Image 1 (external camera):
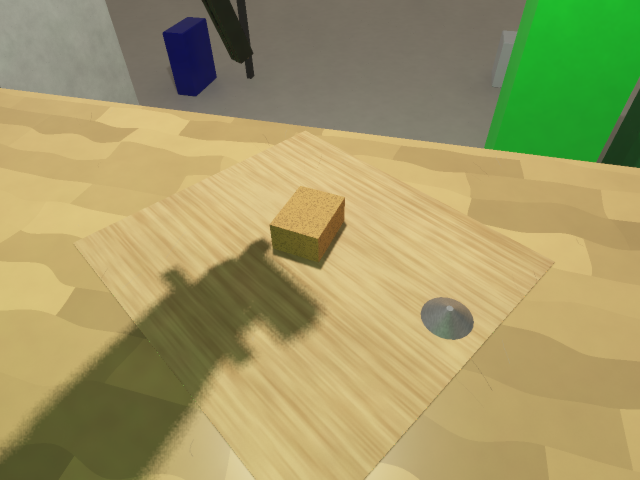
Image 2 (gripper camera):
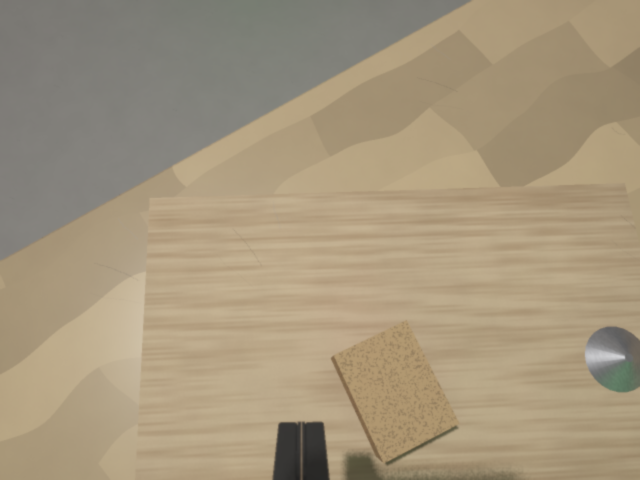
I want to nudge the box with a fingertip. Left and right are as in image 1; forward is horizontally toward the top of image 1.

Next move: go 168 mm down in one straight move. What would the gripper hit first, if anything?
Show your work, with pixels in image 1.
Path of the gripper's tip: [242, 56] to [265, 219]
Height above the table: 161 mm to -7 mm
After 160 mm, a finger hits the table at [259, 217].
Answer: The table
